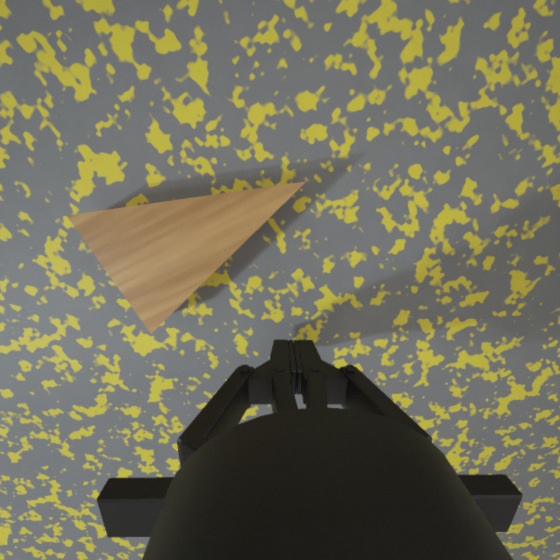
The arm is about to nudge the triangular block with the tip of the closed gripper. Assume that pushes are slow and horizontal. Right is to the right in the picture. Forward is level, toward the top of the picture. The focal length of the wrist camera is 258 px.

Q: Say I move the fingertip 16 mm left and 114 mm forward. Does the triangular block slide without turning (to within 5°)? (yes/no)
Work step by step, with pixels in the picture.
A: The push goes from [292, 350] to [256, 106].
In the picture, it goes mostly up.
The center of mass is at [181, 244].
The push's line passes right of the center of mass.
Pushing up, right of the center of mass, turns it counterclockwise.
Answer: no
